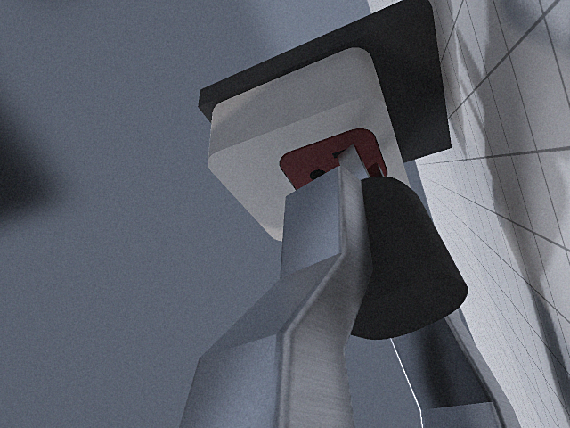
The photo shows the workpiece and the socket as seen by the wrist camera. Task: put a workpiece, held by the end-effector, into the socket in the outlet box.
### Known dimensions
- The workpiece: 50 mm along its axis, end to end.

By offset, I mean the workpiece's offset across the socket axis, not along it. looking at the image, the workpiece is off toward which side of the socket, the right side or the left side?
the right side

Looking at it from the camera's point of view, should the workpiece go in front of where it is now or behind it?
behind

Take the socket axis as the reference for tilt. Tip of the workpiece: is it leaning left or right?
Left.

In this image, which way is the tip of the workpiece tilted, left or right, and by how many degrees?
Left, 9 degrees

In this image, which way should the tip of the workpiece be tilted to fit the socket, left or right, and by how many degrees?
Right, 9 degrees

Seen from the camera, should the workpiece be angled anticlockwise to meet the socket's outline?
No
